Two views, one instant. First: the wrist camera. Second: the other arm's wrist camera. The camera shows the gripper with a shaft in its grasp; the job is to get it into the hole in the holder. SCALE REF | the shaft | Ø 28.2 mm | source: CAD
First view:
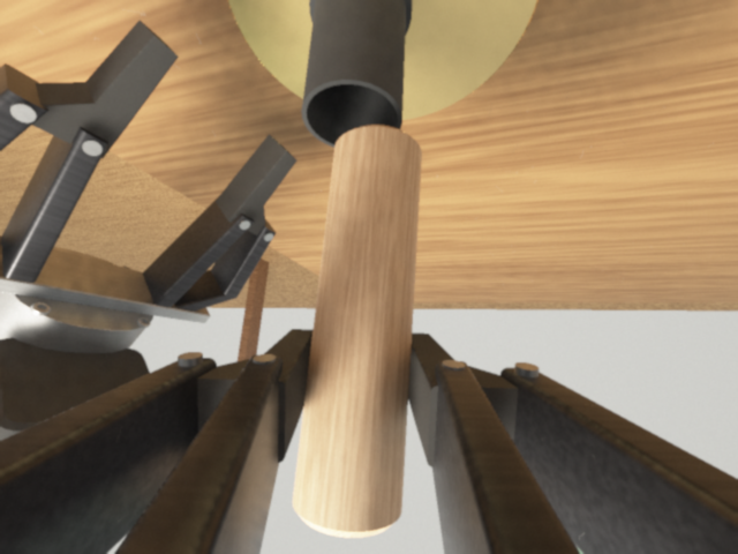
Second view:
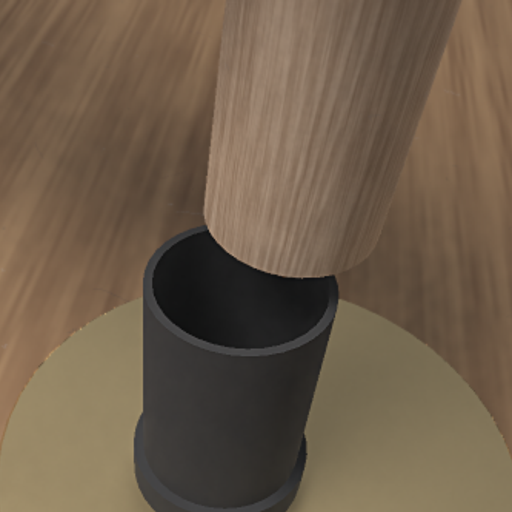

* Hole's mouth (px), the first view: (352, 120)
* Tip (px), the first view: (378, 149)
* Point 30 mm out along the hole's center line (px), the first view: (345, 206)
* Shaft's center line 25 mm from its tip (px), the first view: (372, 221)
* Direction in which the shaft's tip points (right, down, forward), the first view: [0.09, -0.97, 0.21]
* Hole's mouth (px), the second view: (240, 283)
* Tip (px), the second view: (289, 225)
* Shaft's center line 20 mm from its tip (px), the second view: (314, 114)
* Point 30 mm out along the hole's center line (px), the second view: (262, 114)
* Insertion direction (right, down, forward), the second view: [-0.03, 0.64, 0.77]
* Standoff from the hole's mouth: 7 mm
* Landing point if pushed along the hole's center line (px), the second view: (283, 260)
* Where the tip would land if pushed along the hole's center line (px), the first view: (379, 129)
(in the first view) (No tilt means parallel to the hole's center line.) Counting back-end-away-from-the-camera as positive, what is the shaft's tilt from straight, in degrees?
2.5 degrees
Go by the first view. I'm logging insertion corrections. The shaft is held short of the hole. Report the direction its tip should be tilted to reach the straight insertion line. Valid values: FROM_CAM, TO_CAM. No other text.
FROM_CAM
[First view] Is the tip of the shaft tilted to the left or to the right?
The tip is tilted to the right.
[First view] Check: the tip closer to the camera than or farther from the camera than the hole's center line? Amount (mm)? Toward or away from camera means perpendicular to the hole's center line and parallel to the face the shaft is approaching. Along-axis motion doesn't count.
3 mm farther
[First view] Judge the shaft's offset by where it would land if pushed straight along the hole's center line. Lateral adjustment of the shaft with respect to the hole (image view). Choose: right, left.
Left
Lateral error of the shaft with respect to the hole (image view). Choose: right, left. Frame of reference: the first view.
Right
